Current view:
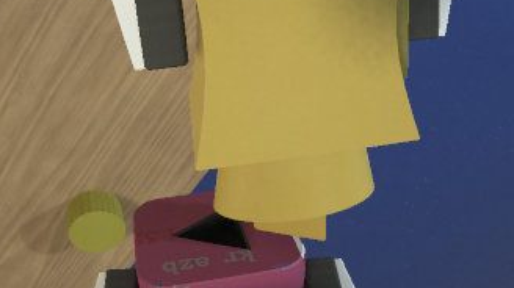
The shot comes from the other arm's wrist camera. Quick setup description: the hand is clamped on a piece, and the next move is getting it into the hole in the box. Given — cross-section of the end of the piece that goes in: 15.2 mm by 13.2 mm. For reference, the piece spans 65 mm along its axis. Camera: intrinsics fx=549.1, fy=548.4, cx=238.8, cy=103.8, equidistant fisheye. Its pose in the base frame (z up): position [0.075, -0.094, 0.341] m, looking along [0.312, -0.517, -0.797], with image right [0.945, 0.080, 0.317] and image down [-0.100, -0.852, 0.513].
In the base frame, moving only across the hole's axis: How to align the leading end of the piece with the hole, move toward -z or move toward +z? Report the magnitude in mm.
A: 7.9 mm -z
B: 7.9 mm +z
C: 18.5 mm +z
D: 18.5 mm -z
A
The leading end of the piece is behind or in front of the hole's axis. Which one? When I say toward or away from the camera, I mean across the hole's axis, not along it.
in front
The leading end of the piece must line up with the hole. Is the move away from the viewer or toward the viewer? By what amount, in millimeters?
away, 2.9 mm
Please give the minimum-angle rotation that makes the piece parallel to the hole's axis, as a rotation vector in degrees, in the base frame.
[2, 0, -1]
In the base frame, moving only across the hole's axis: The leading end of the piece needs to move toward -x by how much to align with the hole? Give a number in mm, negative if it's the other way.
14.5
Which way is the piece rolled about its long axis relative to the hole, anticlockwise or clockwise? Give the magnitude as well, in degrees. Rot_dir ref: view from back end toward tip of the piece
clockwise, 5°
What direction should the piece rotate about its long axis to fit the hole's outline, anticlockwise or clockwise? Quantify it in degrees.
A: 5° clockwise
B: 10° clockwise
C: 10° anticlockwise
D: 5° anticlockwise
D
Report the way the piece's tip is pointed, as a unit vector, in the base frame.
[0.11, -0.98, 0.19]
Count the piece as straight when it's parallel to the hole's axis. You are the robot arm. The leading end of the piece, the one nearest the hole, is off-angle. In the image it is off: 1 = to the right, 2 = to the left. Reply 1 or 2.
1
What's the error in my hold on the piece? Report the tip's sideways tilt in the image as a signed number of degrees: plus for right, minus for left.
2°
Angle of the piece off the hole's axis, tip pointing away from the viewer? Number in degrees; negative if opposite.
-1
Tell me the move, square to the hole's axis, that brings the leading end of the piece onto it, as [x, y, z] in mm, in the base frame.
[-14.5, -2.5, -7.9]
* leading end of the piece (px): (296, 223)
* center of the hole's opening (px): (218, 228)
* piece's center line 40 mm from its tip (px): (287, 36)
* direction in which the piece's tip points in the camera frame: [0.08, 0.92, 0.39]
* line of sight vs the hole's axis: 53°
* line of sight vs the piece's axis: 54°
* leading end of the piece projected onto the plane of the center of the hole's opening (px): (296, 233)
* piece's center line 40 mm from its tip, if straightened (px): (295, 37)
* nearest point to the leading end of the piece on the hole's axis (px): (217, 218)
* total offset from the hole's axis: 16.7 mm
